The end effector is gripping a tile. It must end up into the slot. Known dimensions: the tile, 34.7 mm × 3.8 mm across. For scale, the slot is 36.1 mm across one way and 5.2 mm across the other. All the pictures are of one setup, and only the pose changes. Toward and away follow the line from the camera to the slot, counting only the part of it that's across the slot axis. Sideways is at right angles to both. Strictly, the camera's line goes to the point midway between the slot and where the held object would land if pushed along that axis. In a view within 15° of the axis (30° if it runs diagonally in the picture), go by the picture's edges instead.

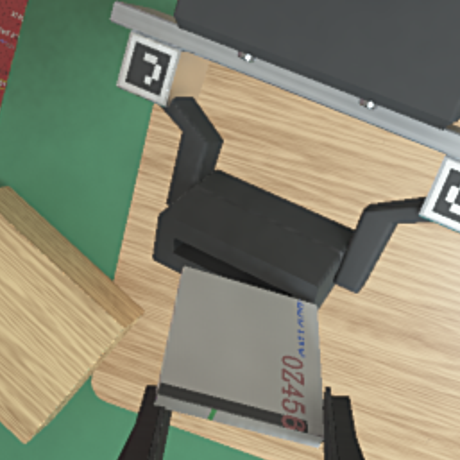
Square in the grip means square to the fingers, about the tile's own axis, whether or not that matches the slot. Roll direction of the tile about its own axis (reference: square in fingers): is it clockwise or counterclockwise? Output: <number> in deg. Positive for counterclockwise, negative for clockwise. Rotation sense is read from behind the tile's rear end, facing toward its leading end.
-17
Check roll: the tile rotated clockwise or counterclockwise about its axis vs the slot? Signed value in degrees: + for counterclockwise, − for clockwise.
-8
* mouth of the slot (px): (230, 272)

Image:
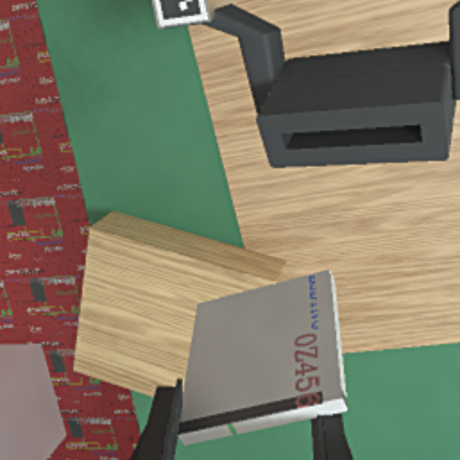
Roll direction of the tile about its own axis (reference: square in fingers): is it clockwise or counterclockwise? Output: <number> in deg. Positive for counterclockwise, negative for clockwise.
23
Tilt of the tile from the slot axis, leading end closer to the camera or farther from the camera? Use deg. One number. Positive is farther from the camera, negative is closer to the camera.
12
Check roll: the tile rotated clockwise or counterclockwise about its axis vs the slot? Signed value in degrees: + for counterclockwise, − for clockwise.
6
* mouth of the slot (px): (349, 137)
